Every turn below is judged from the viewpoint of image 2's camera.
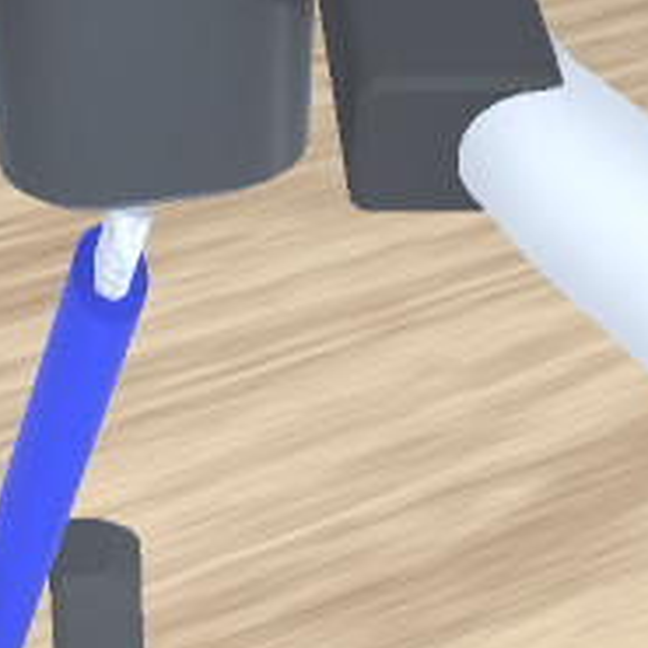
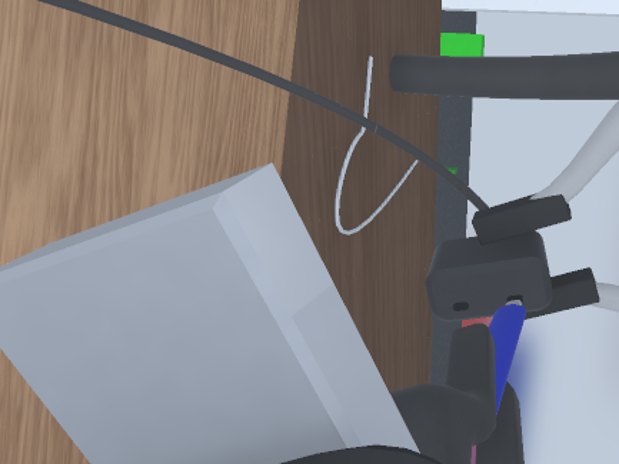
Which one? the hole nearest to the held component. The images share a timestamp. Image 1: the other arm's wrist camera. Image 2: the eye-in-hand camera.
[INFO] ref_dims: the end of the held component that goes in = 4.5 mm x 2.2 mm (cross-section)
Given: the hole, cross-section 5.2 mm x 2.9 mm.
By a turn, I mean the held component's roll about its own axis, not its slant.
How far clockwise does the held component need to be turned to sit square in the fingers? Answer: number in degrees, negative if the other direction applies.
1
